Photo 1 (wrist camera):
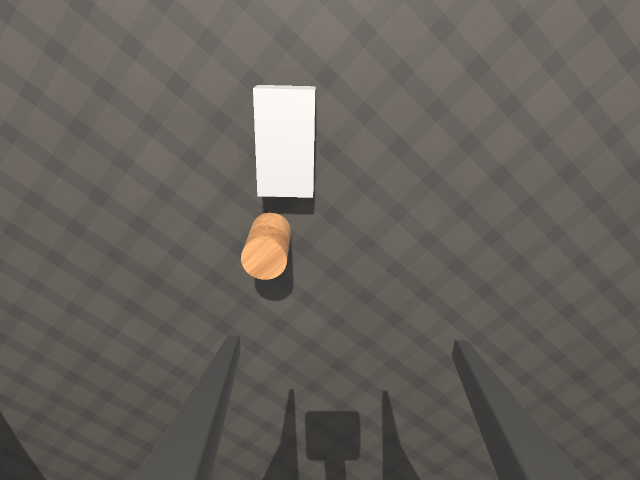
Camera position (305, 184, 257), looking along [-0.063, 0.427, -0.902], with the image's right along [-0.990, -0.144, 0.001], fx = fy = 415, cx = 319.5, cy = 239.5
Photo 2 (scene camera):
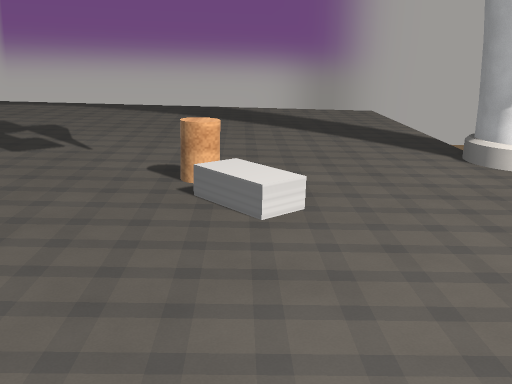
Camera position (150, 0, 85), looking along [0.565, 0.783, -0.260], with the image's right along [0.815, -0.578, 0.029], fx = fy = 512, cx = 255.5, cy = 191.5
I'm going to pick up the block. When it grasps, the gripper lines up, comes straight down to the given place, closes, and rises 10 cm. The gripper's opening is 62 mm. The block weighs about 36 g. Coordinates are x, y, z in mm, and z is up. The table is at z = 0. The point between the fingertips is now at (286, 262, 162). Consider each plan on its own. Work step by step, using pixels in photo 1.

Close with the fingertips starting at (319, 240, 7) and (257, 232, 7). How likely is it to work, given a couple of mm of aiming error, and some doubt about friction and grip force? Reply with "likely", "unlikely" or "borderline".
Open fingertips: (283, 139) and (386, 141)
Their height above the table: 7 mm
Way in: a finger hits the block at (281, 139).
Answer: unlikely

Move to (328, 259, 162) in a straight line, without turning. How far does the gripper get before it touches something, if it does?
Path of the gripper's tip: (347, 345) to (200, 322)
Height above the table: 162 mm to 162 mm
Nothing is in the way.
Answer: All the way

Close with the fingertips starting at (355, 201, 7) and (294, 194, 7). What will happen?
Open fingertips: (225, 61) and (337, 64)
Their height above the table: 7 mm
Way in: clear.
Between the pads: nothing. They close 9 mm to the side of it.
Answer: The fingers miss it, and close on air.

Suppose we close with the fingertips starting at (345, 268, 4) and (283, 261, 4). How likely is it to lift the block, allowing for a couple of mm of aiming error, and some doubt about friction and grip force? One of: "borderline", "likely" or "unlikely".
Open fingertips: (237, 178) and (336, 180)
Their height above the table: 4 mm
Way in: clear.
The fingers overlap it by 15 mm from their tips.
Width at the pads: 33 mm
Once gripped, the pads press on it head-on.
Weight: about 36 g
Center of mass: (285, 142), 25 mm horizontally from the middle of where it's gripped
The pads can hold that.
Answer: likely

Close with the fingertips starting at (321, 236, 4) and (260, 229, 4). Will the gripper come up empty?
Open fingertips: (280, 132) and (382, 135)
Their height above the table: 4 mm
Way in: a finger hits the block at (277, 132).
Answer: Yes.

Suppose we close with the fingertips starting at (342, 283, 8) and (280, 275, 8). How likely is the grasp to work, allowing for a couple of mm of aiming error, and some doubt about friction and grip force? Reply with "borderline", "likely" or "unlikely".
Open fingertips: (240, 202) and (336, 203)
Their height above the table: 8 mm
Way in: clear.
Between the pads: nothing. They close 4 mm to the side of it.
Answer: unlikely
